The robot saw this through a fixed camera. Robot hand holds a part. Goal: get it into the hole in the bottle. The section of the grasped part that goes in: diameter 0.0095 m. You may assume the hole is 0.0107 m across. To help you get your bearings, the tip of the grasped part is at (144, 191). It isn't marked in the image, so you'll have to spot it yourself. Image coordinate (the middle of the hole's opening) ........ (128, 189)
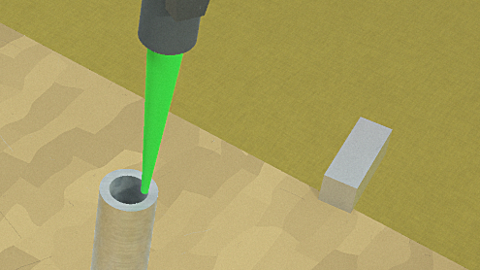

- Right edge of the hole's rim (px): (148, 192)
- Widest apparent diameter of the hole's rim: 40 px
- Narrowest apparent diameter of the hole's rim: 28 px
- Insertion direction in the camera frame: [-0.06, 0.77, 0.64]
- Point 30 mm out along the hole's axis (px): (139, 107)
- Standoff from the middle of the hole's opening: 3.0 mm
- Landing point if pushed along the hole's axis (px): (143, 199)
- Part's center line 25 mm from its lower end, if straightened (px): (154, 122)

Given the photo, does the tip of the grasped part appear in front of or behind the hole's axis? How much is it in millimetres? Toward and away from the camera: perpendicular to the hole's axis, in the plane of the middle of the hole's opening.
2.7 mm in front
